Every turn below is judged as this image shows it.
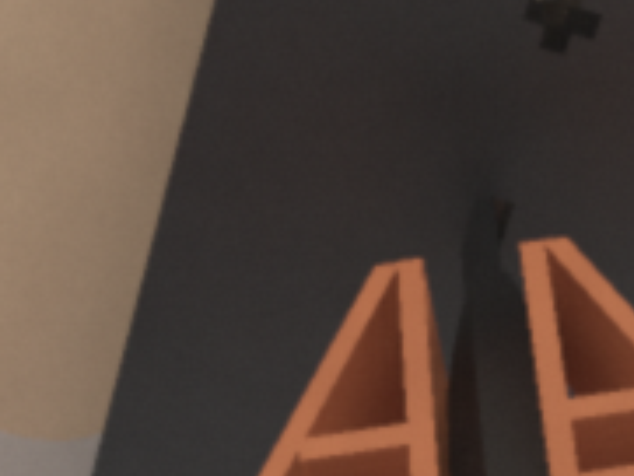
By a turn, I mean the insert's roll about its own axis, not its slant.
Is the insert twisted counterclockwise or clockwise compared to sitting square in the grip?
clockwise
